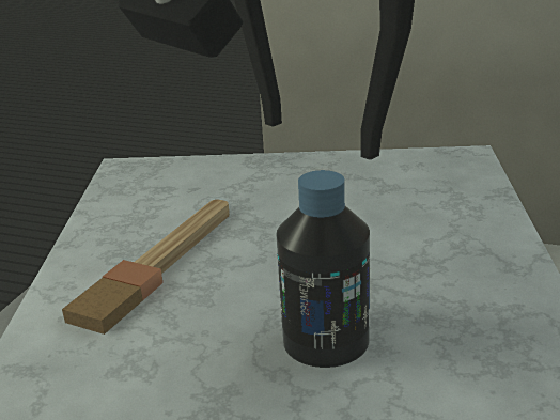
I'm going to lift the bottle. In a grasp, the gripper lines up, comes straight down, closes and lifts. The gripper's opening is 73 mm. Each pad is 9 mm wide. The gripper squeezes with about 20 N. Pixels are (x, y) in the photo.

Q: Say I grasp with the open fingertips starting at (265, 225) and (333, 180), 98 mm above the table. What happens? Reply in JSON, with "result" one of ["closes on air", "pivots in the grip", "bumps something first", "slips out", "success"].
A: {"result": "slips out"}
